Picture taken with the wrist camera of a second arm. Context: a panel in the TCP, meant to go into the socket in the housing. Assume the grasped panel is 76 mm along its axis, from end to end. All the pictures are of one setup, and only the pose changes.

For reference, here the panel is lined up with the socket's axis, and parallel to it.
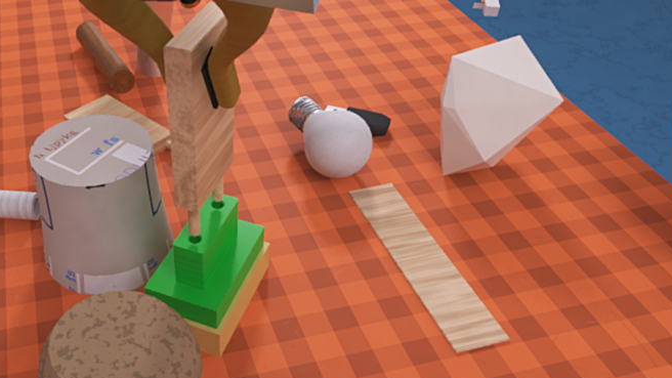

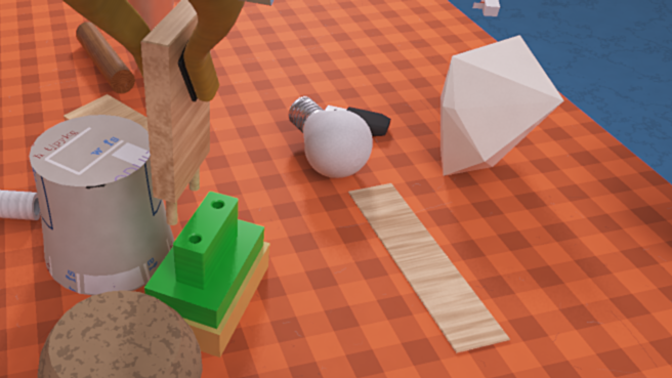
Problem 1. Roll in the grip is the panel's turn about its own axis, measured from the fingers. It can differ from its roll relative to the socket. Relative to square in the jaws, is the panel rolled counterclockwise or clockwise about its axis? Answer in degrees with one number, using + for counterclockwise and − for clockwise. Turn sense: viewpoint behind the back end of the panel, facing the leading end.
4
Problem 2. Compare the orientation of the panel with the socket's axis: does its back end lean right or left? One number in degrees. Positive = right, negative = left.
1
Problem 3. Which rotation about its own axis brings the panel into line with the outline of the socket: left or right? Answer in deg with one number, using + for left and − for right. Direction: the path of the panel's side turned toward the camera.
2
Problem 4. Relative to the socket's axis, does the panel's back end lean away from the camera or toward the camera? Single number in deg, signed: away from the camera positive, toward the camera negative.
-2
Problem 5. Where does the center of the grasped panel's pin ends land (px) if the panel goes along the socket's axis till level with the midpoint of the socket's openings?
(183, 210)
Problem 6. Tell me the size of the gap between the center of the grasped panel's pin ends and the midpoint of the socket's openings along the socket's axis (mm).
3 mm

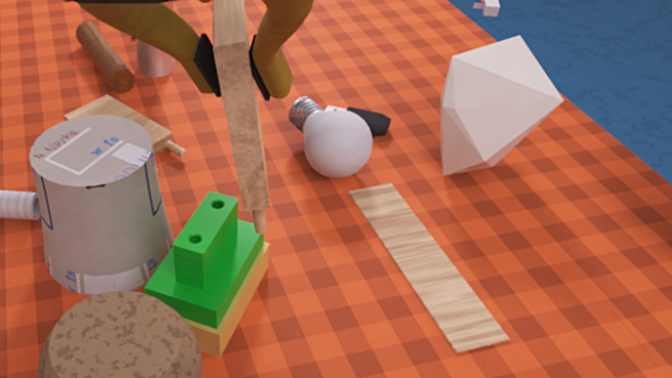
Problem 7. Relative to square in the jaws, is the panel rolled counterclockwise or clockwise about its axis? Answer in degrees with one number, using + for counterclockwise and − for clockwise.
24
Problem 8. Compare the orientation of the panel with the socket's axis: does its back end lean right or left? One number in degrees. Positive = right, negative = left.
-9
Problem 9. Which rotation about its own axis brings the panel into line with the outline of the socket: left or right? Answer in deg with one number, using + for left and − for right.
24
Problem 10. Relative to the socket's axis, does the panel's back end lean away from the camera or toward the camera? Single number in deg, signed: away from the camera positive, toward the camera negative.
-4
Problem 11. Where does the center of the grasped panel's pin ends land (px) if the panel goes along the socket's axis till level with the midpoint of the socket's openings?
(258, 234)
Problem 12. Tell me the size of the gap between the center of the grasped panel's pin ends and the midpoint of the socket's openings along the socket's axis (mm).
13 mm

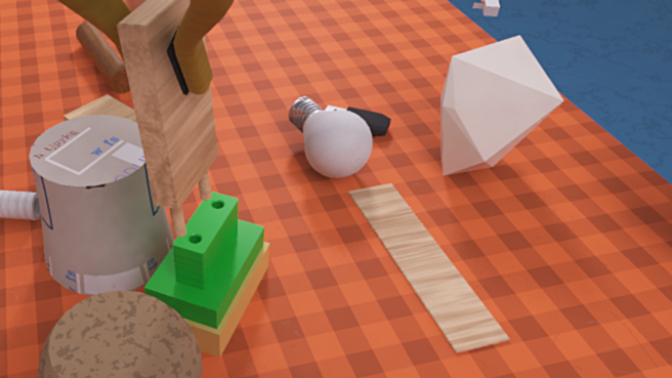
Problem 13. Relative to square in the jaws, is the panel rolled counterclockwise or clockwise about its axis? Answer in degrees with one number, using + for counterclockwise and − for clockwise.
0
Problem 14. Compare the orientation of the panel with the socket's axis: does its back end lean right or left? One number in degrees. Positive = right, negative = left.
-5
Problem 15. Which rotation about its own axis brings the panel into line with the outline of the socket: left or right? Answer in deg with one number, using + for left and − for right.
0
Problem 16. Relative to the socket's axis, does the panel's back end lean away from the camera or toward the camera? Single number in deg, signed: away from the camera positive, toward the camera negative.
3
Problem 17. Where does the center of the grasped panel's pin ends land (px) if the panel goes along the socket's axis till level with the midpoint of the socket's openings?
(195, 243)
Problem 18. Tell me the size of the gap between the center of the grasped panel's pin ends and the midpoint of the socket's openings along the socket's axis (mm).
14 mm

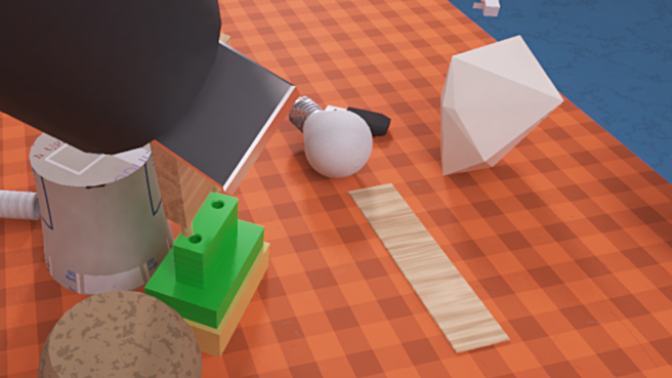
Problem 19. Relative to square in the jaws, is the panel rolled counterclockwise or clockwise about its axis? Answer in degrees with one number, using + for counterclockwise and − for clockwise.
11
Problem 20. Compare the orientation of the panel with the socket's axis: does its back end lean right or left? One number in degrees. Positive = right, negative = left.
-2
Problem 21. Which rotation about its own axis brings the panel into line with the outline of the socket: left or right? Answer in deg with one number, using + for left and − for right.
-6
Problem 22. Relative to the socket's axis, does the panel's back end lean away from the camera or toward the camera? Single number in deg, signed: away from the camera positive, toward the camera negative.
-19
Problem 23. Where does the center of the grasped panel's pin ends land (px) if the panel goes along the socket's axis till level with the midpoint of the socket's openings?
(202, 222)
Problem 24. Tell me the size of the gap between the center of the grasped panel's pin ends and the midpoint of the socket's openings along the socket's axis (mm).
6 mm

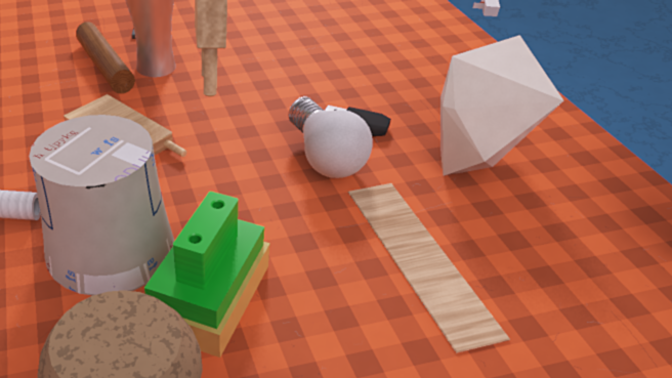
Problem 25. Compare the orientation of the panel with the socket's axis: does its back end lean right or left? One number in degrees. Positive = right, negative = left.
2
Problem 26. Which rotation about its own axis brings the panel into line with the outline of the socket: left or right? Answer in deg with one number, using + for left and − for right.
26
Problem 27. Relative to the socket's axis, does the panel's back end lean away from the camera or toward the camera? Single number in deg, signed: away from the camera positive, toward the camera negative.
14
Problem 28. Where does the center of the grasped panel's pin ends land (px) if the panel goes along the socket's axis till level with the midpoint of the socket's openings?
(211, 209)
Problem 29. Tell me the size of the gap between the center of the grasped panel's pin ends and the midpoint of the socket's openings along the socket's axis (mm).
54 mm

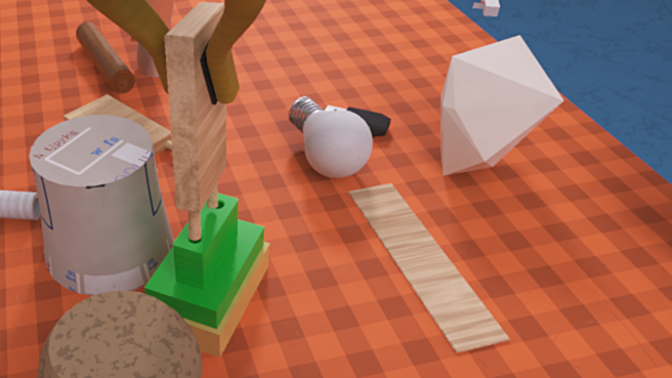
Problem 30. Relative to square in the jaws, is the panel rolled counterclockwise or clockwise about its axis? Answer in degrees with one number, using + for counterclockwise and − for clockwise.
7
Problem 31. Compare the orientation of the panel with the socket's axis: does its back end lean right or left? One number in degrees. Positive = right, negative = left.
0
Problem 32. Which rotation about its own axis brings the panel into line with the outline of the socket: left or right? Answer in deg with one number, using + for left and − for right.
7
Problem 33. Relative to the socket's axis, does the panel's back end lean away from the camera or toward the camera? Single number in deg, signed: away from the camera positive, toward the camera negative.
7
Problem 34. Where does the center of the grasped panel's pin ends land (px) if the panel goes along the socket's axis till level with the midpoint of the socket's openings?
(204, 227)
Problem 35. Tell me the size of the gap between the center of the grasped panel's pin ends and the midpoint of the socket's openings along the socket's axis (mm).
3 mm

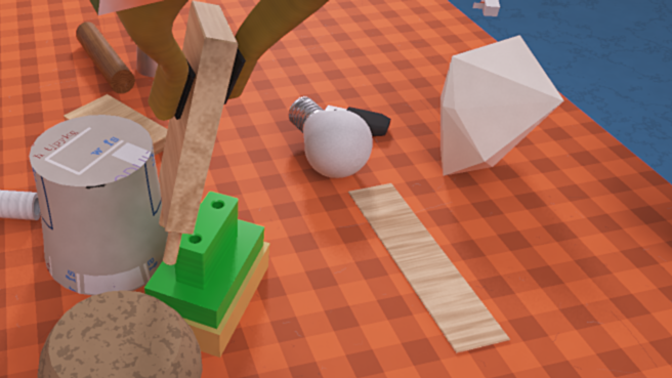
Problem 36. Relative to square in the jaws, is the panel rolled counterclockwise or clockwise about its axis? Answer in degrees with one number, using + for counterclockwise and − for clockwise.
-26
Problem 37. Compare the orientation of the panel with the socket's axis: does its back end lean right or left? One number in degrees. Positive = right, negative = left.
14
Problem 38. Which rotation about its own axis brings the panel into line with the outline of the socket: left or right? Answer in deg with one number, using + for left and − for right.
31
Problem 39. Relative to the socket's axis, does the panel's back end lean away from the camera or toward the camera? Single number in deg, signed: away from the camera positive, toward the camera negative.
8
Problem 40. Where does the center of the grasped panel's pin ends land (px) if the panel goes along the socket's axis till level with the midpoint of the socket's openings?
(169, 270)
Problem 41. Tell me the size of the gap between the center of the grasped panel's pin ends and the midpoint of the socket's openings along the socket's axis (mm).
14 mm
